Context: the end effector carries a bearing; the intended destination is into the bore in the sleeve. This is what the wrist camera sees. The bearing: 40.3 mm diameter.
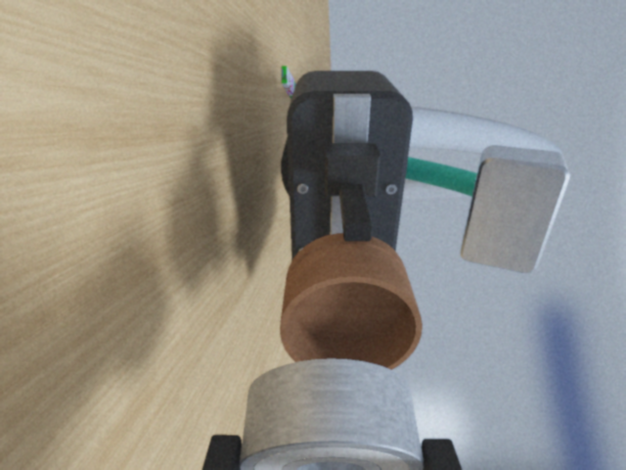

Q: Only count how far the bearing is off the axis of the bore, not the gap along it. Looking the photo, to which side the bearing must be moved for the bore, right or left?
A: Right
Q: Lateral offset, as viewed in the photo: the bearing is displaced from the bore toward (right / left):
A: Left
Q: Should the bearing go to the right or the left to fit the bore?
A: It should go to the right.
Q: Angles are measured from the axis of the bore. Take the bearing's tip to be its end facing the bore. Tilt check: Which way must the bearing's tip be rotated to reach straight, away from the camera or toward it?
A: The tip must be rotated 14° away from the camera.
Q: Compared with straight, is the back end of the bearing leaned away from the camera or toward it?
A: Away from the camera
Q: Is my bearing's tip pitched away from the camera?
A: No.
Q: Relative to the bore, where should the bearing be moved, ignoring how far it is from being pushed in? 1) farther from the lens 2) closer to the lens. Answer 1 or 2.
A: 1
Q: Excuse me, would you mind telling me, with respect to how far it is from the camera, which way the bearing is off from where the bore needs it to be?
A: Too near the camera
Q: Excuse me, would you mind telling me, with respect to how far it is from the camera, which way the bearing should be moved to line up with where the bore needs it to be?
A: Farther from the camera
